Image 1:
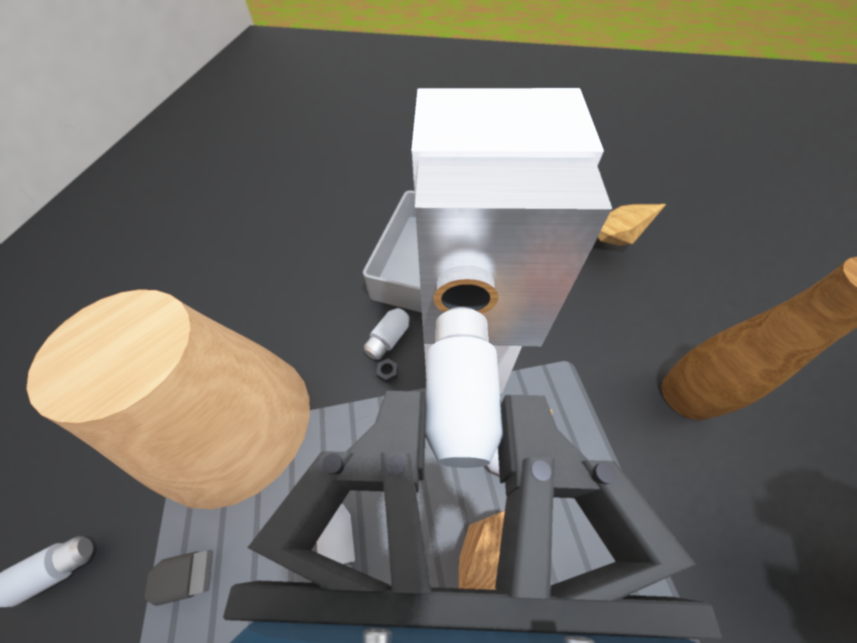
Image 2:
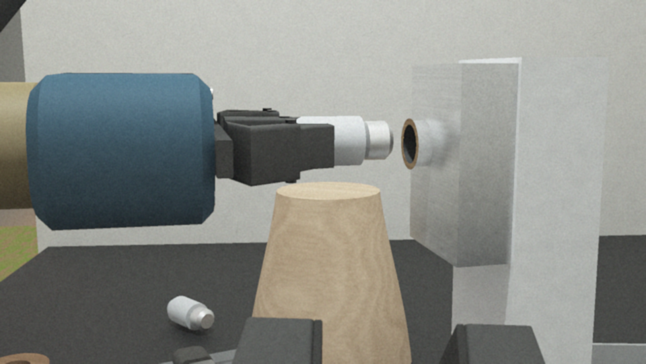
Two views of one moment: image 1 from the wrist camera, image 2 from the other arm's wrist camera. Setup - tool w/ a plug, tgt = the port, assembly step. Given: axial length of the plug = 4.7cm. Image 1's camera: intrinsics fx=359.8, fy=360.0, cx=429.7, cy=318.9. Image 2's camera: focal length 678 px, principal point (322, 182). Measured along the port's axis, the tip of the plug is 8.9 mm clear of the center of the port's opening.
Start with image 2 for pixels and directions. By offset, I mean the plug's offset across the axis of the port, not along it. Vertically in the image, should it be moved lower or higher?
Lower
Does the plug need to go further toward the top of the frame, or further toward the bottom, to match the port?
Further toward the bottom
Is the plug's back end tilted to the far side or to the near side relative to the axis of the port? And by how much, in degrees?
near side, 0.1°
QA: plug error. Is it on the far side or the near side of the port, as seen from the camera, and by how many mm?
Far side, 1.7 mm
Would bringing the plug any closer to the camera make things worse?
No
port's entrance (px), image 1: (465, 299)
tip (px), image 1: (461, 317)
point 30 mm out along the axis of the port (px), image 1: (467, 377)
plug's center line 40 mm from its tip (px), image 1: (463, 437)
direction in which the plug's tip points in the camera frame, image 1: [0.03, -0.84, 0.55]
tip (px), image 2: (389, 140)
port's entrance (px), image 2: (409, 144)
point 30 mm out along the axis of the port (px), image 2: (344, 145)
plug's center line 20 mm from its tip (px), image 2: (345, 141)
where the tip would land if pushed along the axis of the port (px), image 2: (408, 139)
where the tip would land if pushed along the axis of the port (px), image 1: (460, 296)
